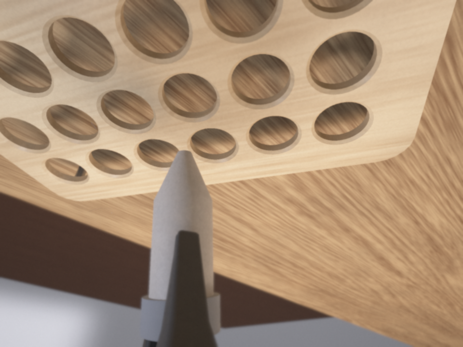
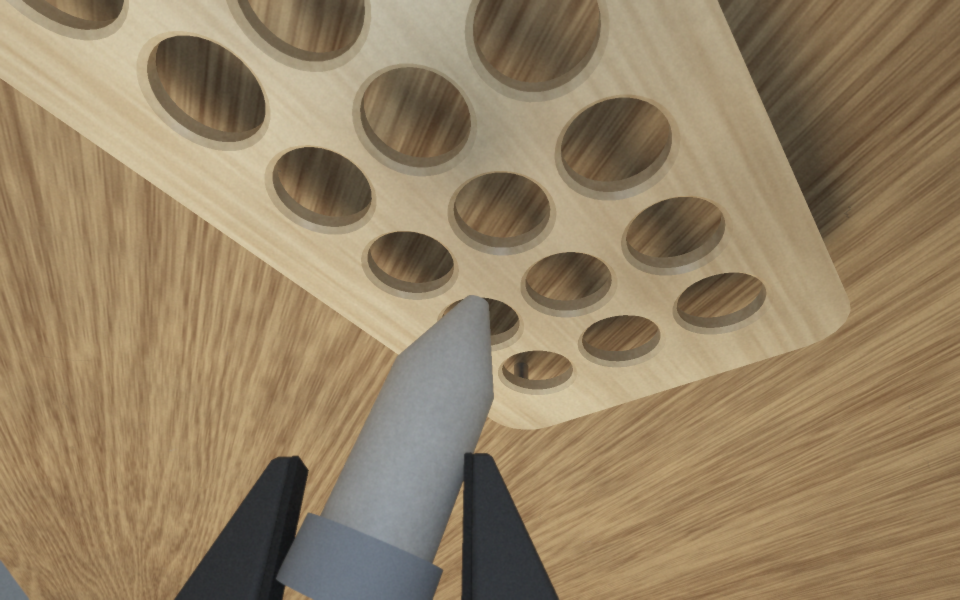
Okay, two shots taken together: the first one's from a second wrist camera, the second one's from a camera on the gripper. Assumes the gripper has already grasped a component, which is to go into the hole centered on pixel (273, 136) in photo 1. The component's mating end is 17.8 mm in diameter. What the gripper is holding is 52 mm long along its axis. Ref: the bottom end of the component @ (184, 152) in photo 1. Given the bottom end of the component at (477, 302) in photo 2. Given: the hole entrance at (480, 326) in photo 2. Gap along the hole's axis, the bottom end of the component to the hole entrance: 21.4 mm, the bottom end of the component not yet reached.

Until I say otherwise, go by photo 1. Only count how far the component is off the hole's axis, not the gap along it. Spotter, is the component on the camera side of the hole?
Yes

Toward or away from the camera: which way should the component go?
Away from the camera
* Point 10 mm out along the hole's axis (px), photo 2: (478, 358)

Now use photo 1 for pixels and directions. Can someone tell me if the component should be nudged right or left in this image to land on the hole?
It should be nudged right.
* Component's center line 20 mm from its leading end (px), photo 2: (435, 401)

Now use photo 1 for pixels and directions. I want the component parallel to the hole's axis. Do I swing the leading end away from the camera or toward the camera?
Away

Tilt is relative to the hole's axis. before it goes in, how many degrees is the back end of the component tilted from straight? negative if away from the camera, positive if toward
-20.2°

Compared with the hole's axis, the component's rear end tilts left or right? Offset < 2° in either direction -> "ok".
Right

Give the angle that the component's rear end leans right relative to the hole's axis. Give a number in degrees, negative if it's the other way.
+4.3
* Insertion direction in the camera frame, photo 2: [0.05, -0.75, 0.66]
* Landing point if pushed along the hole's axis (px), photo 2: (483, 224)
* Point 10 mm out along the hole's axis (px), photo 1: (274, 155)
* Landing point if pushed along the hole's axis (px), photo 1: (192, 108)

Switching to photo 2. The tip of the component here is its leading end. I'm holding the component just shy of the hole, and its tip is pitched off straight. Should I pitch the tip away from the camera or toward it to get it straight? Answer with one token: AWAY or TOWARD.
AWAY
